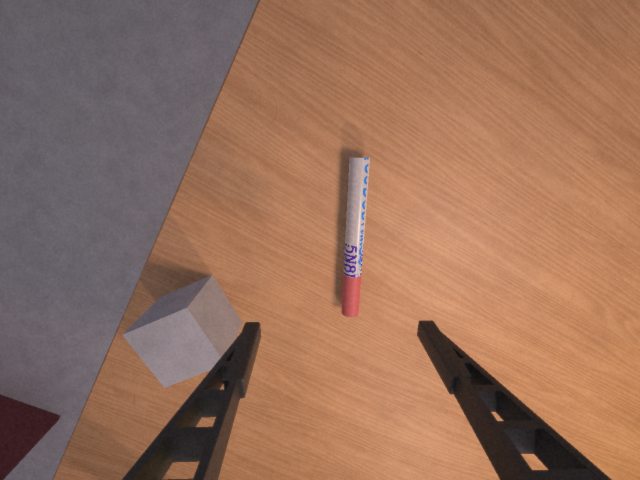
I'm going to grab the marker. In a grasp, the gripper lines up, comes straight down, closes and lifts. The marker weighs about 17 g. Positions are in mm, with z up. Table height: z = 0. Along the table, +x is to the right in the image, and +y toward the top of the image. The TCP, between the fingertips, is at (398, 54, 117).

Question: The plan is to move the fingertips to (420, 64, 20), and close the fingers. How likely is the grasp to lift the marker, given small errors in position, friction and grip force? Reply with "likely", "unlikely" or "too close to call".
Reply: unlikely

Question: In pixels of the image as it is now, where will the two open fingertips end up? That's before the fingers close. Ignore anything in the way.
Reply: (307, 246) and (403, 245)
